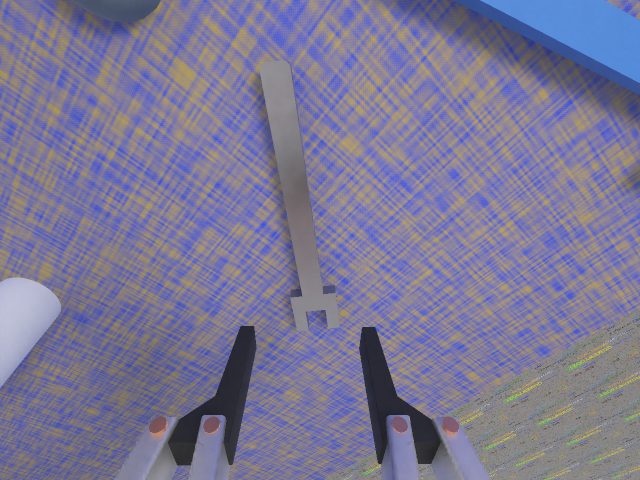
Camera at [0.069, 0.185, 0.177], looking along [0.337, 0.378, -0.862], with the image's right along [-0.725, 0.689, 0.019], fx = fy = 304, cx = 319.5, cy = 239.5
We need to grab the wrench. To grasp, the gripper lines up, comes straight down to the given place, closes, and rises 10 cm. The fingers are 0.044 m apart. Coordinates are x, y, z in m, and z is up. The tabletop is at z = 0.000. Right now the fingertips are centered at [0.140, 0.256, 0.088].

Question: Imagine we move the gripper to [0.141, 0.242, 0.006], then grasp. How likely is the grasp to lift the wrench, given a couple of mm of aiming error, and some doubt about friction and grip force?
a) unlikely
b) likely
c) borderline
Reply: b

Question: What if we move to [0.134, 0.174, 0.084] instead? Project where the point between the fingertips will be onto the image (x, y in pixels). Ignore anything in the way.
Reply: [144, 192]

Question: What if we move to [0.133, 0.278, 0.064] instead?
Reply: [349, 316]

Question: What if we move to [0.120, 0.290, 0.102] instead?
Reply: [404, 383]

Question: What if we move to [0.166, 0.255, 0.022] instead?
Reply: [280, 276]
